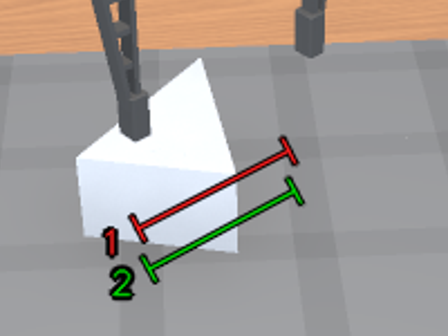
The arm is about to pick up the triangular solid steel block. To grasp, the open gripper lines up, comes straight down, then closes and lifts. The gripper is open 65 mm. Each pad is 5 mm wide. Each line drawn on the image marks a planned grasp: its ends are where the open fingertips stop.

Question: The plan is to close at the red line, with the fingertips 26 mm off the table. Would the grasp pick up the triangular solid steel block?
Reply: No.
